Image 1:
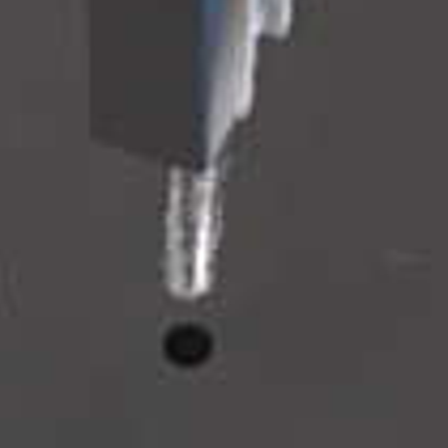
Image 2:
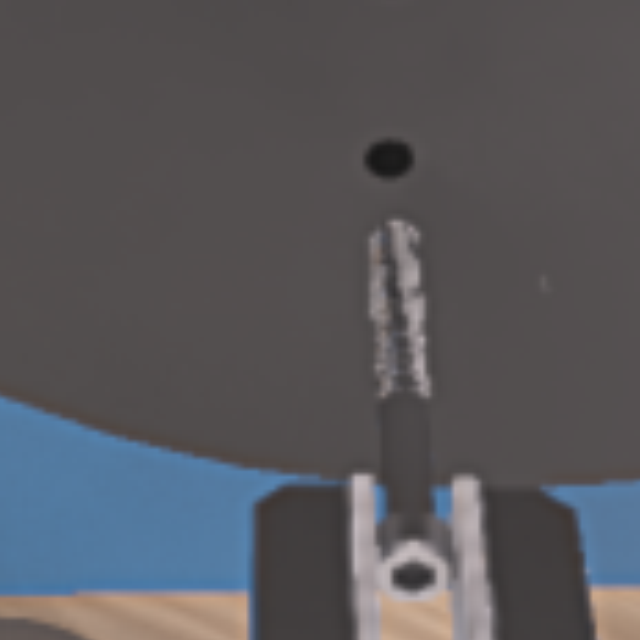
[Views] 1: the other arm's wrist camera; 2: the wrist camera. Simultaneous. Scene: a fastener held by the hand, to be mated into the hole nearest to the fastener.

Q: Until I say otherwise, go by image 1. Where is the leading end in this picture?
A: (188, 279)

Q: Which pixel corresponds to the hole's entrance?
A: (188, 345)

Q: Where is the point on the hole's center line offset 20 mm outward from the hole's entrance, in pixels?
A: (194, 146)

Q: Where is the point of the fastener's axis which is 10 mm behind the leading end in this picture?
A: (198, 180)

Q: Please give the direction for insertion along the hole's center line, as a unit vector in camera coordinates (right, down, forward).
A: [0.00, 0.39, 0.92]

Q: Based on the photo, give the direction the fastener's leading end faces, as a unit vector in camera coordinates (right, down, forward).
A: [-0.04, 0.37, 0.93]

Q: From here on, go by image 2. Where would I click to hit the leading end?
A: (393, 236)

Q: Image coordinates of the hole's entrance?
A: (389, 159)

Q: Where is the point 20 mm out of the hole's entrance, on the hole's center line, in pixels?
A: (406, 389)

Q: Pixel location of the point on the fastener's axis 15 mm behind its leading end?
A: (404, 431)

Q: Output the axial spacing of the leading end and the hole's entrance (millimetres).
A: 7.5

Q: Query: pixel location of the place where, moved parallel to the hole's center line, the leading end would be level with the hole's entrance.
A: (387, 158)

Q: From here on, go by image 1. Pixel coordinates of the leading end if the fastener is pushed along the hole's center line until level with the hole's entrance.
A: (185, 347)

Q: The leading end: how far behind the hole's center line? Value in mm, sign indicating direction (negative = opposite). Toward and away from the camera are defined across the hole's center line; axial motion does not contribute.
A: -0.1

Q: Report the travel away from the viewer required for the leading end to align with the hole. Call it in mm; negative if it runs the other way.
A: 0.1

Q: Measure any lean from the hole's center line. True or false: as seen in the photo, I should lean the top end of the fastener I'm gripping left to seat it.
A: True

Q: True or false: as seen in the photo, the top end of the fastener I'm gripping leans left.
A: False

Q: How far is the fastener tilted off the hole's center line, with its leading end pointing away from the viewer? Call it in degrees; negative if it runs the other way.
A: 1.2
